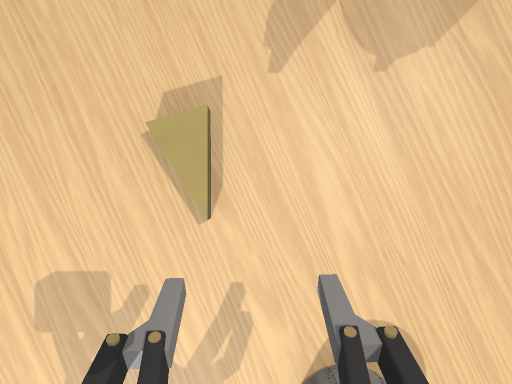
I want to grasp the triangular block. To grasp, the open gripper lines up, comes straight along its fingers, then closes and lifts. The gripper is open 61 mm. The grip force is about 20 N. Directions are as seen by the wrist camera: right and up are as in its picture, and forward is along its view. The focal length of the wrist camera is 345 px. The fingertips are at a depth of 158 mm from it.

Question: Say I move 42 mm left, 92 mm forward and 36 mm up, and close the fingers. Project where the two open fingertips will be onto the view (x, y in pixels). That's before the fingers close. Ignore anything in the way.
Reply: (153, 202) and (237, 200)

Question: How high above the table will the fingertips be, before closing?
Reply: 16 mm

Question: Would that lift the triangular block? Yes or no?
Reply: Yes

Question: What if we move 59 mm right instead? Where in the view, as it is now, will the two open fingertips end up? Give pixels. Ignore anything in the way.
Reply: (315, 286) and (446, 283)
